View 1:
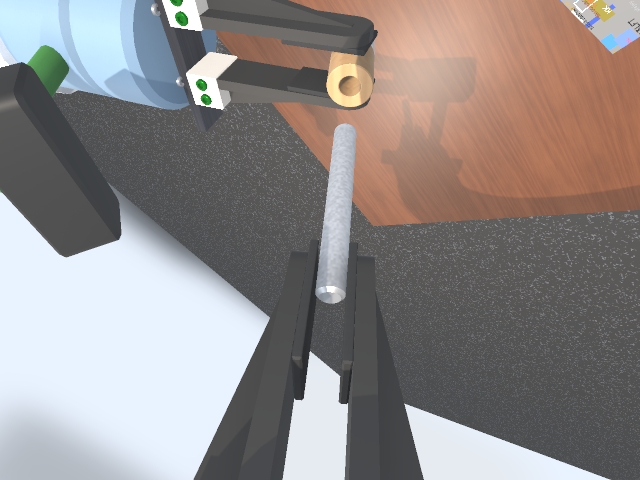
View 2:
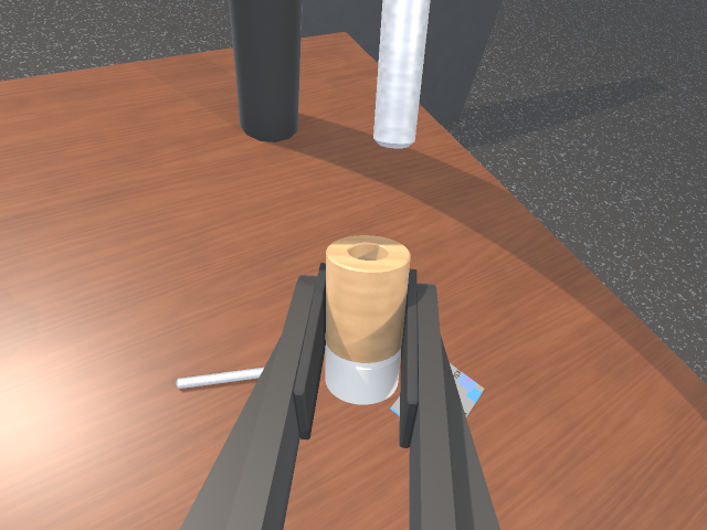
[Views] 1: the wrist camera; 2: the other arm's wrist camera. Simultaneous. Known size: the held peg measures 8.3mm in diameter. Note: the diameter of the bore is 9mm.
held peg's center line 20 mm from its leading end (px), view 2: (403, 33)
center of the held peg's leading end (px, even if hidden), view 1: (345, 131)
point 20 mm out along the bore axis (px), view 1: (347, 115)
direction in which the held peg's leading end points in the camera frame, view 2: [-0.06, 0.89, 0.46]

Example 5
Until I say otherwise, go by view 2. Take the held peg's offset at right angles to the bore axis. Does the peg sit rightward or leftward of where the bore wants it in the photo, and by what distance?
Rightward, 3.9 mm
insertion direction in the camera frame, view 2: [-0.04, 0.89, 0.45]

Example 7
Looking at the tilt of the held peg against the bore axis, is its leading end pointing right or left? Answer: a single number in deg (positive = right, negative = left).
-1
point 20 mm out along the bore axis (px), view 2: (373, 163)
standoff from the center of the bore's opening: 24.1 mm
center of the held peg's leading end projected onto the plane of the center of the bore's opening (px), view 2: (385, 253)
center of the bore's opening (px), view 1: (349, 86)
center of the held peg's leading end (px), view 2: (393, 144)
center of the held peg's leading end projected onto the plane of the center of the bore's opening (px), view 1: (348, 95)
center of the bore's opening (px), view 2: (368, 251)
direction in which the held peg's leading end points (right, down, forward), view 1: [0.08, -0.79, 0.61]
